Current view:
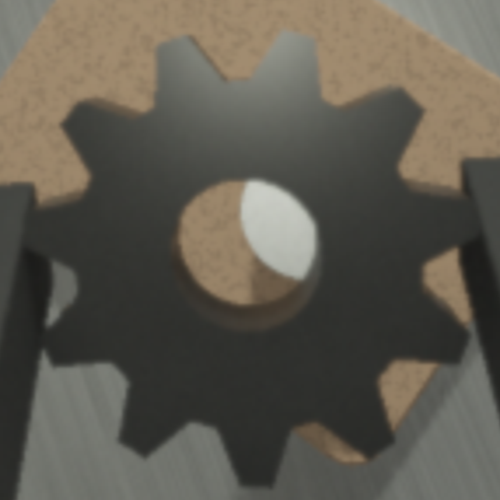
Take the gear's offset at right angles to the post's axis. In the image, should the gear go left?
No

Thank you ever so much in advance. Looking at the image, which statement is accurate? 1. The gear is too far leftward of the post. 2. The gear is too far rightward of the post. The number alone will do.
1

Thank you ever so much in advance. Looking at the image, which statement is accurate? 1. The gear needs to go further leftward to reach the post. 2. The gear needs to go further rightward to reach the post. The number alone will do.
2

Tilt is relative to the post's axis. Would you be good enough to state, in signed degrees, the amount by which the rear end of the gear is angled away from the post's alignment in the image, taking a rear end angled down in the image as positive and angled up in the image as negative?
+5°

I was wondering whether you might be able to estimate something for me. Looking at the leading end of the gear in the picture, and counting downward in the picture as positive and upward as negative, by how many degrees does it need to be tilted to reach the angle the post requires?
+5°

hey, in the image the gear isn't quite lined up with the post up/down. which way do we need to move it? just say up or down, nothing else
up

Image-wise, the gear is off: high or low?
Low
